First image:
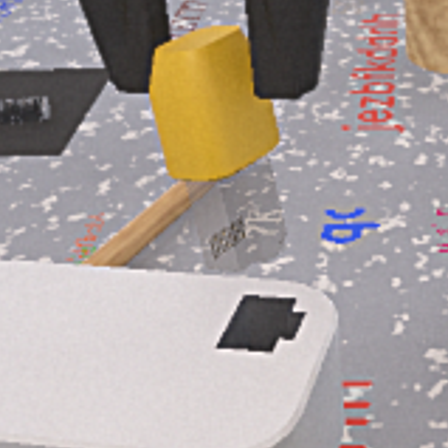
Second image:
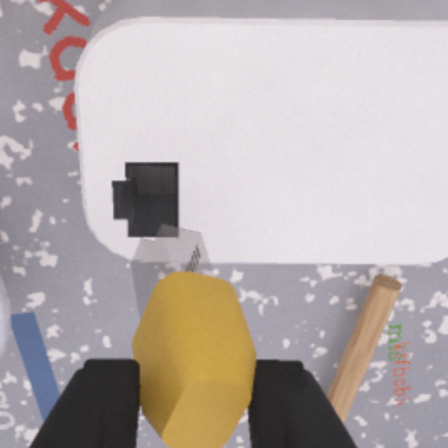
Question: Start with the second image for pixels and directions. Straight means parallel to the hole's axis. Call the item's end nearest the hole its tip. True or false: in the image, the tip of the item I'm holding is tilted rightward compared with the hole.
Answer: False
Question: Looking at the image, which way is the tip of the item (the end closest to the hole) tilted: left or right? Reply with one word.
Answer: left
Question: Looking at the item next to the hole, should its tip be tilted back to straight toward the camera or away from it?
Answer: Its tip should be tilted back away from the camera.
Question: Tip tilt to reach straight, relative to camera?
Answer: 4° away from the camera.
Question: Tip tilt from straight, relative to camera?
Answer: 4° toward the camera.
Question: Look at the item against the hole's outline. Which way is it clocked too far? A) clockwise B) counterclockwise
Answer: A
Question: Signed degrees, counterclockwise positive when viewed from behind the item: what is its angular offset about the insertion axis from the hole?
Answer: -20
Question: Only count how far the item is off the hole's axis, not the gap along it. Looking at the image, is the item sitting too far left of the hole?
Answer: No
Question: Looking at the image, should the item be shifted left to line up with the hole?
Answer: Yes
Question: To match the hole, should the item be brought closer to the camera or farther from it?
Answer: Closer
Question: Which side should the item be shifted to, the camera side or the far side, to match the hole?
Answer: The camera side, 5.7 mm.
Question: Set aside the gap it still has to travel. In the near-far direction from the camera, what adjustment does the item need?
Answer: Move it nearer the camera.
